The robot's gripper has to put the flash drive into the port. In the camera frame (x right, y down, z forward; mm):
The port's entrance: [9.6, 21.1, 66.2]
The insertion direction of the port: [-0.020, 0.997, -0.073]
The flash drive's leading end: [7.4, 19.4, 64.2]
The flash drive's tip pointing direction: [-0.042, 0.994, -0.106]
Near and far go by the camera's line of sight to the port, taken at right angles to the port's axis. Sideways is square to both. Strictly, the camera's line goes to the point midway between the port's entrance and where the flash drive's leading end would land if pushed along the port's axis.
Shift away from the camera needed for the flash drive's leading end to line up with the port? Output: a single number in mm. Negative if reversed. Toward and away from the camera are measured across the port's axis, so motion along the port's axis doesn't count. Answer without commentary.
2.4
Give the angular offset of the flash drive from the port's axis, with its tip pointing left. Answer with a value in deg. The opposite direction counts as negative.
1
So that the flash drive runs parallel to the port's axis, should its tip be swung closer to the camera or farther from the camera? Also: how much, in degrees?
farther, 2 deg
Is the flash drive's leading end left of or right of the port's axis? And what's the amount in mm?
left, 1.9 mm
